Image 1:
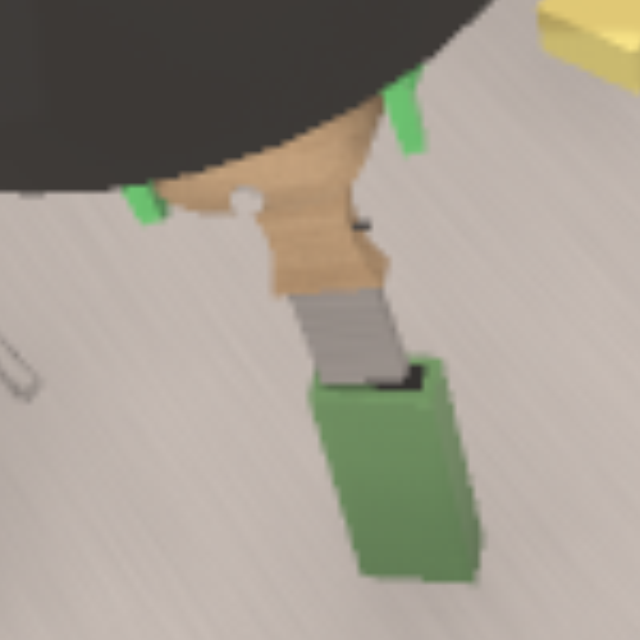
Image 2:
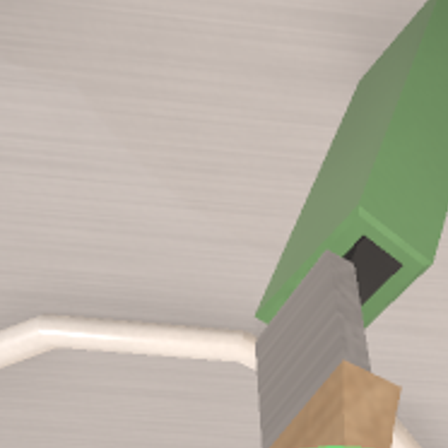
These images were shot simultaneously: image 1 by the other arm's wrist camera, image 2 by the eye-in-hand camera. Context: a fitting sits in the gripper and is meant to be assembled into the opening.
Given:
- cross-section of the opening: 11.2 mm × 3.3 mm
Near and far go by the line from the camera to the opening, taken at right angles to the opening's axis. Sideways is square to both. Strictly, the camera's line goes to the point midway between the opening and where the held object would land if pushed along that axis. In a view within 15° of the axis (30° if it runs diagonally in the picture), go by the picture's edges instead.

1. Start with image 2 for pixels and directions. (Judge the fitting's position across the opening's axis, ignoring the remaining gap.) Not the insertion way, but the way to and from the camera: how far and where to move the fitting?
0.6 mm farther from the camera
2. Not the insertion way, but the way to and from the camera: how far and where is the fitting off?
0.6 mm too close to the camera
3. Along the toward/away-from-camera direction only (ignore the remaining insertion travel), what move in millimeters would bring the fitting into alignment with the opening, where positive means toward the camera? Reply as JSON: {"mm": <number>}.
{"mm": -0.6}
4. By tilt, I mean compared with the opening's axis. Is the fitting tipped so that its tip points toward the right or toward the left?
Its tip points toward the left.
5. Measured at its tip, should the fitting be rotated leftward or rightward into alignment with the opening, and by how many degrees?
Rightward, 15°
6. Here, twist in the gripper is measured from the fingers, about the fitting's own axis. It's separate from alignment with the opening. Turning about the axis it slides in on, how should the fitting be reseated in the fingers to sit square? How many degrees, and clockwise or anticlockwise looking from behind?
18 degrees anticlockwise
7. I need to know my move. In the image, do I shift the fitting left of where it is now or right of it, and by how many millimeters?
Right of it, 2.1 mm
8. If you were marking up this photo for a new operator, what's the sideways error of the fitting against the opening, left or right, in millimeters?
Left, 2.1 mm
